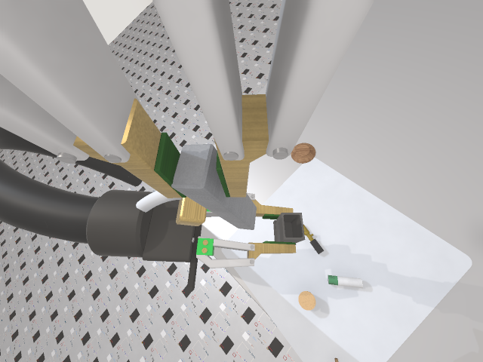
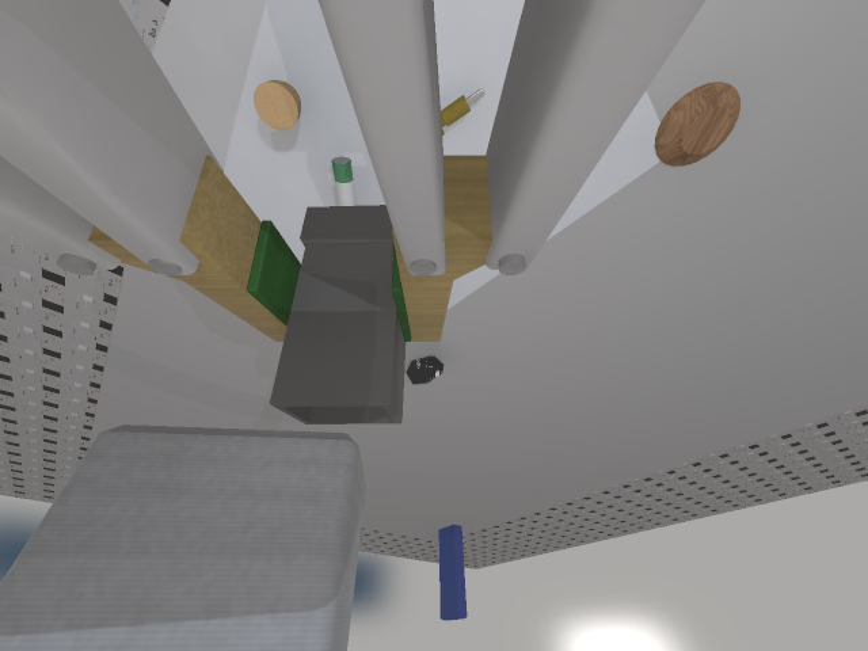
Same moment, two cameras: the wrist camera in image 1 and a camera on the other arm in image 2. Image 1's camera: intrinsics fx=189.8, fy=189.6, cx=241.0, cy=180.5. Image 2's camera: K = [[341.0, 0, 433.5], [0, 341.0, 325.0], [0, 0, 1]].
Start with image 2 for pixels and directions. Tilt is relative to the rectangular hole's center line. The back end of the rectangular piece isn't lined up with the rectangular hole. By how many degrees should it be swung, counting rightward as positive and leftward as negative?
+4°
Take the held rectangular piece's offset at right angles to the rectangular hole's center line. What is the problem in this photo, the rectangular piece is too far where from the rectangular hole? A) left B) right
A
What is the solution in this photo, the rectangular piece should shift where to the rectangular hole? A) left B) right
B
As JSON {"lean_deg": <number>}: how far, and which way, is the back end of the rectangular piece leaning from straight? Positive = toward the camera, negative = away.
{"lean_deg": 12}
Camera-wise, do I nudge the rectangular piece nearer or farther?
farther
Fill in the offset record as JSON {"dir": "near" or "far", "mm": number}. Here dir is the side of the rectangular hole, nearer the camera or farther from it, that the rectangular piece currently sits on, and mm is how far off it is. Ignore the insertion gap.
{"dir": "near", "mm": 46.8}
